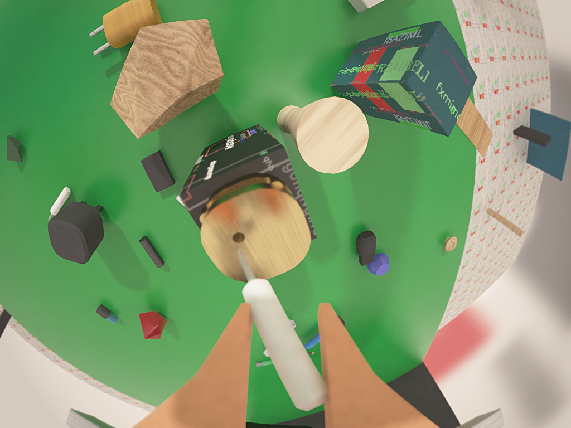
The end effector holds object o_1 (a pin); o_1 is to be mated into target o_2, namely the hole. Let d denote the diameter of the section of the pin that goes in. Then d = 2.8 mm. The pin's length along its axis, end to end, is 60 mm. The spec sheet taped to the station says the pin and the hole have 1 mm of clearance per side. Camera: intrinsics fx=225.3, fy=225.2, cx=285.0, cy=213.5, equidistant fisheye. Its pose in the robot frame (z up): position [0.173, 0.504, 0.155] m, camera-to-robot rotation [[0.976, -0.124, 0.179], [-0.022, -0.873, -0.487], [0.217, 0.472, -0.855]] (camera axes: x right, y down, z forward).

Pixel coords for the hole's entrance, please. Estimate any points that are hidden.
(238, 237)
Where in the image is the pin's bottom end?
(238, 248)
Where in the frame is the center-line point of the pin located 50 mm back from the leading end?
(299, 376)
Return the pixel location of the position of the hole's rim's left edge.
(232, 238)
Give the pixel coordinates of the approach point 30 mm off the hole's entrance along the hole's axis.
(244, 300)
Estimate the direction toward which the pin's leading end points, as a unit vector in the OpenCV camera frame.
[-0.42, -0.57, 0.70]
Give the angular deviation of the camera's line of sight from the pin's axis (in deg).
47 deg
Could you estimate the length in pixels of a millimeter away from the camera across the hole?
2.2
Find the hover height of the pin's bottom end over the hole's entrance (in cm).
0.17 cm
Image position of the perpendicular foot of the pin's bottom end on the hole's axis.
(238, 240)
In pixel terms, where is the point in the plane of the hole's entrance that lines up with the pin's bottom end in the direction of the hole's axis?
(238, 245)
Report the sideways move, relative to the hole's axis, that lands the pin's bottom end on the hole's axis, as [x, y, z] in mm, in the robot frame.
[0.6, 3.6, 0.0]
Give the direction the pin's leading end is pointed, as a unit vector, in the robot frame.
[-0.22, 0.17, -0.96]
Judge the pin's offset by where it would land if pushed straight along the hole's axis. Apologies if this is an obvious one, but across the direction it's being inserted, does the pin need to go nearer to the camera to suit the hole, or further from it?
nearer
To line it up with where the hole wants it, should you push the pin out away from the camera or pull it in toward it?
Pull in
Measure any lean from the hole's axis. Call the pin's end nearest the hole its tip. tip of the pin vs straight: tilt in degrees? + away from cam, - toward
-9°
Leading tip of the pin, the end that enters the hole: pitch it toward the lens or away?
Away
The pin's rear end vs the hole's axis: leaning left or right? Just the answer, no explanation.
right
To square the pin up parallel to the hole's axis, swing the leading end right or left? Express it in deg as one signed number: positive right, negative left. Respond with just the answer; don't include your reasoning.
13
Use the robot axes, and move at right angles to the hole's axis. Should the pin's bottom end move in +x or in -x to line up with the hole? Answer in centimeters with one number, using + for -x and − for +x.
-0.06
